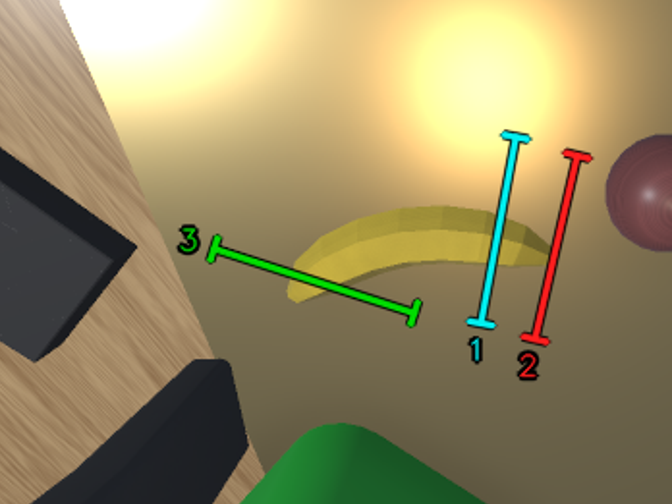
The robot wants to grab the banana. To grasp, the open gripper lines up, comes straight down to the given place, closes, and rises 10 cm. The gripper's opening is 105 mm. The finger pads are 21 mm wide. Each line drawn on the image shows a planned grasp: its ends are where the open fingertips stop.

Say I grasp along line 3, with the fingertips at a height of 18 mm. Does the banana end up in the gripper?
No.
